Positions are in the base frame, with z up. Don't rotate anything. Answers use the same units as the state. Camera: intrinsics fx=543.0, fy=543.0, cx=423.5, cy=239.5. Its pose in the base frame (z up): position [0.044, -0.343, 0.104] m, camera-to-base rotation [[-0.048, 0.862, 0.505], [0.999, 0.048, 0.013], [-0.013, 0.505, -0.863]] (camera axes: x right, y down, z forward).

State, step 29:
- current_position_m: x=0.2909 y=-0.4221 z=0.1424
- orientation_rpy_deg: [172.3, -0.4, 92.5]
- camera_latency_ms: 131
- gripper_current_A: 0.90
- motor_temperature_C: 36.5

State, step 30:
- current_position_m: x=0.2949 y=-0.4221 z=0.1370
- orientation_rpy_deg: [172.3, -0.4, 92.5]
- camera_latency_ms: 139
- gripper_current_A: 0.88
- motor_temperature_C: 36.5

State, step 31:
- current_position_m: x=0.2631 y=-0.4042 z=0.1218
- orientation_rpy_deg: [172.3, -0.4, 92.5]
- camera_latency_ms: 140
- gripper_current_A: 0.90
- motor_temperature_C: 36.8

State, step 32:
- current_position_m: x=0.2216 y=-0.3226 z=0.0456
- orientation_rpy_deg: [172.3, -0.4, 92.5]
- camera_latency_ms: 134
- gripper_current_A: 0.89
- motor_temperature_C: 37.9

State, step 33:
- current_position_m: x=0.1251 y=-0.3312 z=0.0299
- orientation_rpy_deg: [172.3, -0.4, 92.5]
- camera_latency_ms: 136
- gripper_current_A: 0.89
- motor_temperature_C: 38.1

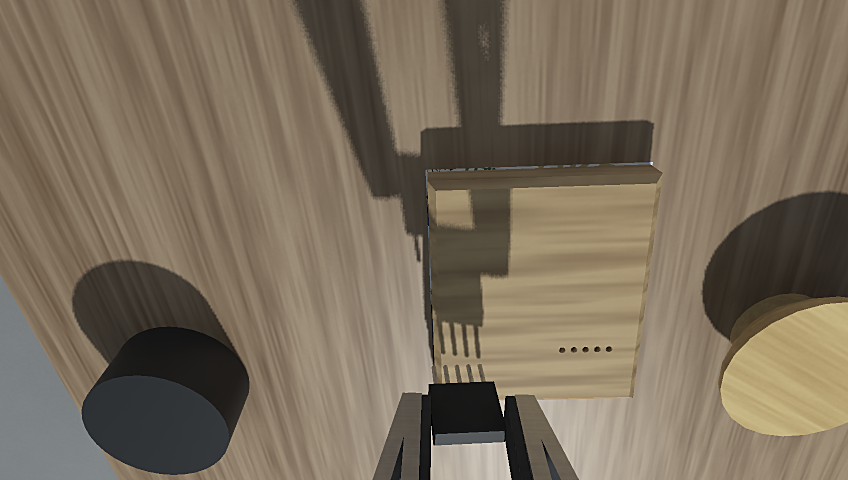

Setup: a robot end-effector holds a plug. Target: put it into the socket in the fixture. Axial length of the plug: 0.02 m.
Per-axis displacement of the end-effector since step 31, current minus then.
x=-0.1380 y=0.0730 z=-0.0919
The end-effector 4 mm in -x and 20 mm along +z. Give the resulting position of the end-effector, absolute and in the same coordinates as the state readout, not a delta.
x=0.1211 y=-0.3312 z=0.0499
